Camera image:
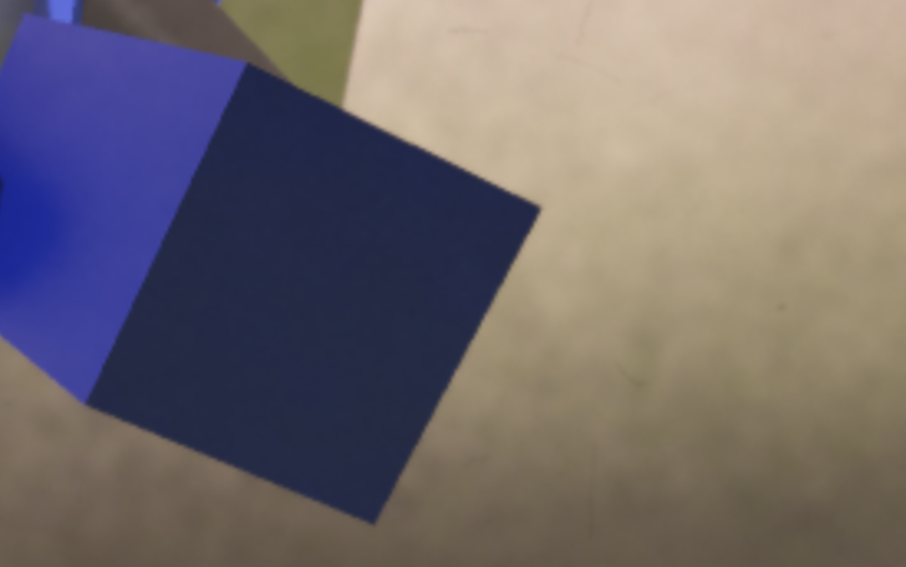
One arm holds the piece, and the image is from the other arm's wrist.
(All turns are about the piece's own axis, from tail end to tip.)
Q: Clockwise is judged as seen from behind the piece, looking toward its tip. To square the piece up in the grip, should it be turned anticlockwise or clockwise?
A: Clockwise
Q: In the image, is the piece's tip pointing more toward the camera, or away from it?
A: Toward
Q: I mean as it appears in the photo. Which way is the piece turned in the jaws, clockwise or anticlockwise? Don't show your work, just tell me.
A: Clockwise
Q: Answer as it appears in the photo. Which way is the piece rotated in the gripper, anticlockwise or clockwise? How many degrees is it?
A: 20.4 degrees clockwise
